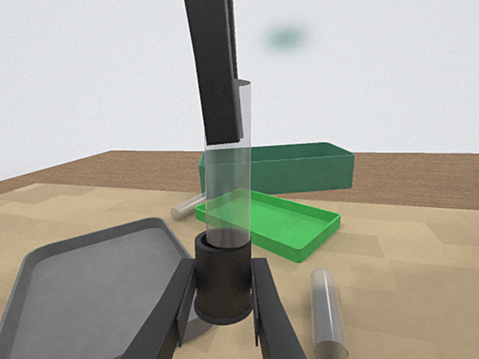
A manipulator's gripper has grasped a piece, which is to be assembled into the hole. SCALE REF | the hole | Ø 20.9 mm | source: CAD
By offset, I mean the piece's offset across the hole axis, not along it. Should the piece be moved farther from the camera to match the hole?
Yes
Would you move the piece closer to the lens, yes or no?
No
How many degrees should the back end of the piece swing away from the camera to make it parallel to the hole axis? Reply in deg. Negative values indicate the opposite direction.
-0.9
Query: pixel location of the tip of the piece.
(228, 239)
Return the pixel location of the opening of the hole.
(223, 238)
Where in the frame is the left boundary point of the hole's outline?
(200, 239)
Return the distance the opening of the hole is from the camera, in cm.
12.4 cm
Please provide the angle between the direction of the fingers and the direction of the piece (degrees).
5.9 degrees
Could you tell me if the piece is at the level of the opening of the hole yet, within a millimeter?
Yes
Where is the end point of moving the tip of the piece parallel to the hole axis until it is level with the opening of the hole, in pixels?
(228, 240)
